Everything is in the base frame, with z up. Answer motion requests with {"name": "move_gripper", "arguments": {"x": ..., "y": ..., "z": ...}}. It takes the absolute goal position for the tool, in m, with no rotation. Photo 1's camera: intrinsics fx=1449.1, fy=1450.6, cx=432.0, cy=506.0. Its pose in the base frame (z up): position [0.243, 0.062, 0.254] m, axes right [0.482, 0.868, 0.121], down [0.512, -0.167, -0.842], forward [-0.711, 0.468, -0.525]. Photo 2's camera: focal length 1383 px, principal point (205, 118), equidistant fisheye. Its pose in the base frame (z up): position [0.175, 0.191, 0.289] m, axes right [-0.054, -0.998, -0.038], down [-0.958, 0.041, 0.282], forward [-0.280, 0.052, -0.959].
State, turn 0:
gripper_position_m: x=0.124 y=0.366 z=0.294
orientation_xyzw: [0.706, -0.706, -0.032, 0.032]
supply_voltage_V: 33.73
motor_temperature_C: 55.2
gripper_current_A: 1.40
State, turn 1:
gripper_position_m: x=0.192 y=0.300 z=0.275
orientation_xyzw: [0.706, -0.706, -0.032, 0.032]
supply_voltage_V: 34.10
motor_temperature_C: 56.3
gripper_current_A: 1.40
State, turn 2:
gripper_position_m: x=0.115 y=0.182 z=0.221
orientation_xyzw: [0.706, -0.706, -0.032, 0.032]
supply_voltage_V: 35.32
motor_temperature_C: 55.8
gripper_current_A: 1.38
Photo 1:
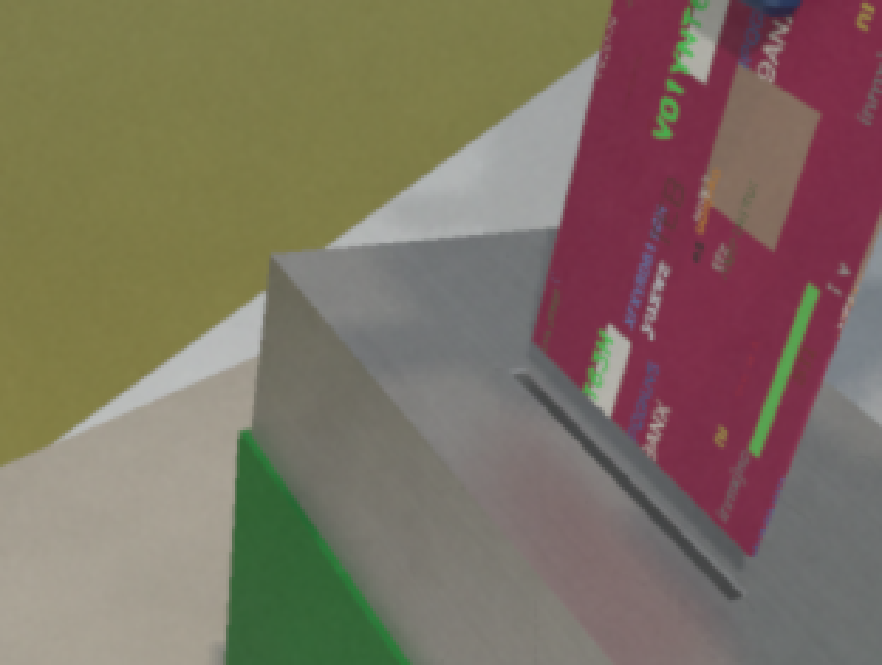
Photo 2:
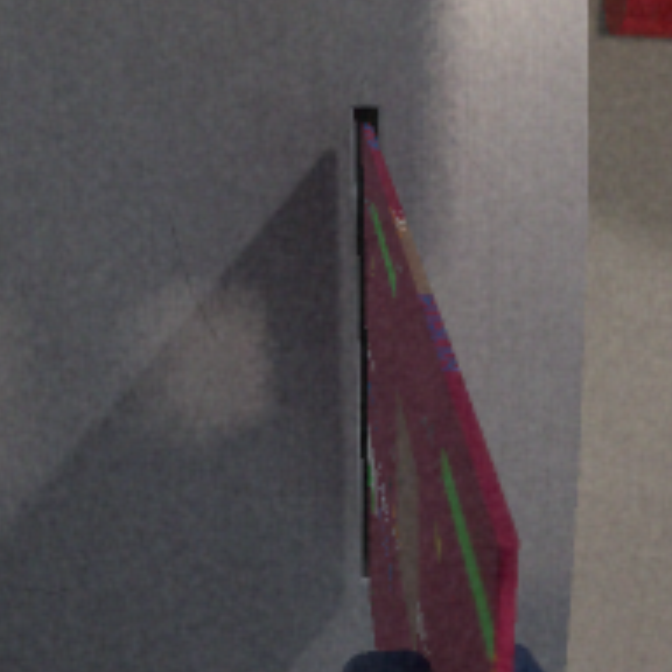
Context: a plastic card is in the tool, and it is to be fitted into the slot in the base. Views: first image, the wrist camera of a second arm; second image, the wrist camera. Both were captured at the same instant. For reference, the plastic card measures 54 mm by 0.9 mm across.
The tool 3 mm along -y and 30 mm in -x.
{"name": "move_gripper", "arguments": {"x": 0.085, "y": 0.179, "z": 0.221}}
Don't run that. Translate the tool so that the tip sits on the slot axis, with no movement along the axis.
{"name": "move_gripper", "arguments": {"x": 0.114, "y": 0.182, "z": 0.221}}
